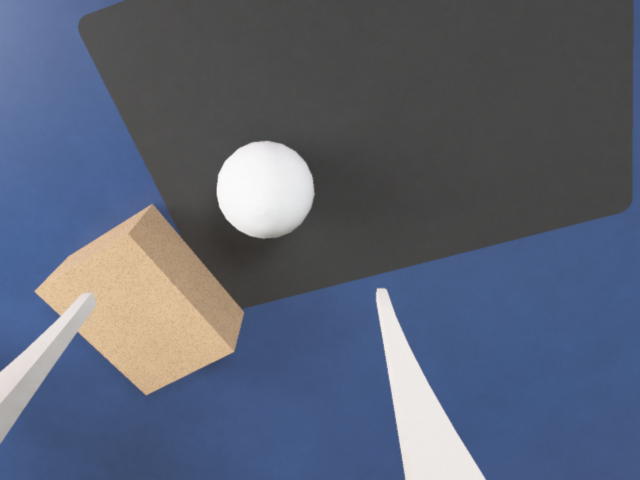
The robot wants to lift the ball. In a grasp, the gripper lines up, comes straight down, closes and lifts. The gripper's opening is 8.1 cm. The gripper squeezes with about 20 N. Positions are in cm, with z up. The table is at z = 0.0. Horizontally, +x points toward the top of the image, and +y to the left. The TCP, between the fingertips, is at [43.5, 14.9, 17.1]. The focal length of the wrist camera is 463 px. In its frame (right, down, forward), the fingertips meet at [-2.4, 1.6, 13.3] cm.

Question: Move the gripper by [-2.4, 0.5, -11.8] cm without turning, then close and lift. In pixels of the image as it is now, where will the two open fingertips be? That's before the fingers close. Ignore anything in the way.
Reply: [191, 207] and [341, 204]

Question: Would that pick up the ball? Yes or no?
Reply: No

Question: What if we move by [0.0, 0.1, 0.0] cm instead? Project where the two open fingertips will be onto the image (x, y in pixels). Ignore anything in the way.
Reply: [91, 296] and [374, 292]

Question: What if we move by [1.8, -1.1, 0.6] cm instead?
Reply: [111, 255] and [426, 250]
